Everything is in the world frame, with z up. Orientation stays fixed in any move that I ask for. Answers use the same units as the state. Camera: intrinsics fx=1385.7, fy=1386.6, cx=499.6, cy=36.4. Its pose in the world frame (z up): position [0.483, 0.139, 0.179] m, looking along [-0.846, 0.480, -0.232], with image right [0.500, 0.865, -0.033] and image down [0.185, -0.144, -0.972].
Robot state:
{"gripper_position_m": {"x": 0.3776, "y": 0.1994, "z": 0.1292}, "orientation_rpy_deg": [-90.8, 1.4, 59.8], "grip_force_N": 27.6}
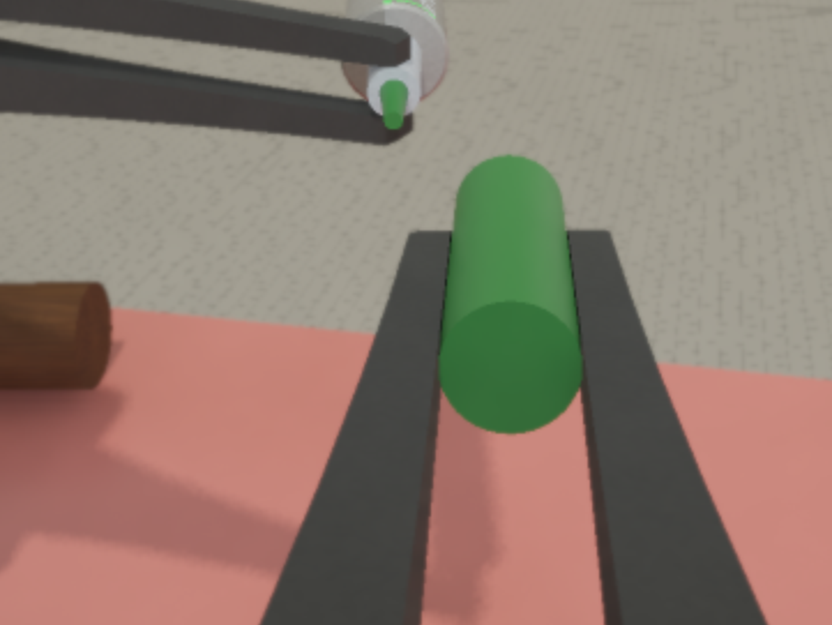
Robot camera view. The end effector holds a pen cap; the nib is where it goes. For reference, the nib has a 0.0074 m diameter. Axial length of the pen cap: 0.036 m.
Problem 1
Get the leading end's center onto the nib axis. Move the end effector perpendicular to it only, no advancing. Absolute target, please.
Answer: {"x": 0.3724, "y": 0.1888, "z": 0.1295}
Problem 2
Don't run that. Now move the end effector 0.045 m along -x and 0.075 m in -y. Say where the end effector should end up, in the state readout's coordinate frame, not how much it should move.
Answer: {"x": 0.3326, "y": 0.1244, "z": 0.1292}
